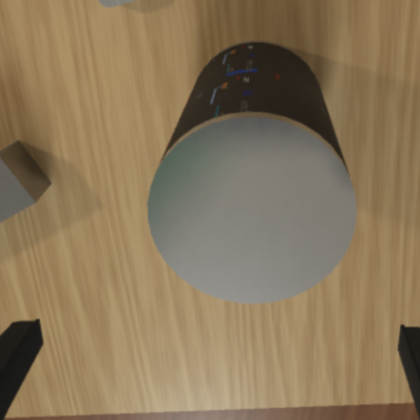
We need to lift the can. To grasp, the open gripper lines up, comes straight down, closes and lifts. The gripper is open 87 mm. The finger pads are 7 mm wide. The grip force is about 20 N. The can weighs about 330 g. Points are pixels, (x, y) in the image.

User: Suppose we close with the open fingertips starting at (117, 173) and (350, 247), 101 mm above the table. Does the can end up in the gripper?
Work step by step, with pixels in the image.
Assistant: Way in: clear.
The fingers overlap it by 21 mm from their tips.
Width at the pads: 63 mm
Once gripped, the pads press on it about 15° from head-on.
Weight: about 330 g
Center of mass: (255, 147), 10 mm horizontally from the middle of where it's gripped
The pads can hold that.
Answer: Yes
